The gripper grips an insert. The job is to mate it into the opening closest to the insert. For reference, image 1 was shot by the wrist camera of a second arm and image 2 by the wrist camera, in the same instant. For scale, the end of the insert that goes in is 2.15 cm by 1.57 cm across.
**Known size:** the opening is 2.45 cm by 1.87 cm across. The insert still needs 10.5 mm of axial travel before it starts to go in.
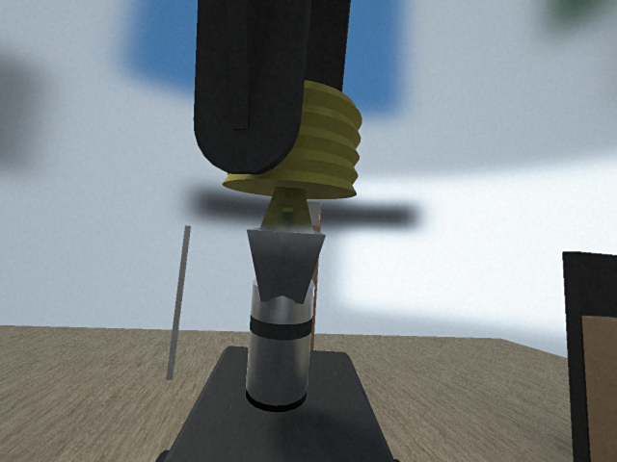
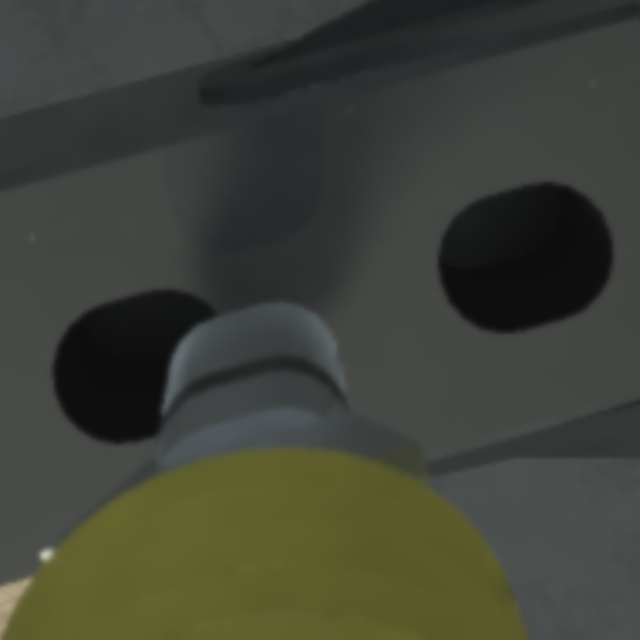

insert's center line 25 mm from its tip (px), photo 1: x=283, y=287
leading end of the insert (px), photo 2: x=254, y=369
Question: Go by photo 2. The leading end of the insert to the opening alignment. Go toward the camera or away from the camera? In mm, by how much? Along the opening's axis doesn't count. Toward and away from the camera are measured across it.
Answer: 5.8 mm away
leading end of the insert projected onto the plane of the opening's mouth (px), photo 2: x=254, y=332
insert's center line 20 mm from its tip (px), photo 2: x=255, y=459
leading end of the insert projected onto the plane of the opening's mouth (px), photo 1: x=274, y=420
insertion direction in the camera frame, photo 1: [-0.07, 1.00, 0.01]
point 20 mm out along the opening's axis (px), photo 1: x=281, y=325
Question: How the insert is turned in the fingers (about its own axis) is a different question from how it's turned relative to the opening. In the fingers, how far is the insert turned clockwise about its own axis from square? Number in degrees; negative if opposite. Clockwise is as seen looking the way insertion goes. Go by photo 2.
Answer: -17
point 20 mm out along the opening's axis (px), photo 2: x=124, y=448
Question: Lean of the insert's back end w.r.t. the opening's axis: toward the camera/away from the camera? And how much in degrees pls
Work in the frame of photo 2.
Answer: 0°
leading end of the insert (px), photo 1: x=277, y=381
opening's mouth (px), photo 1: x=276, y=387
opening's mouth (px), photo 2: x=143, y=366
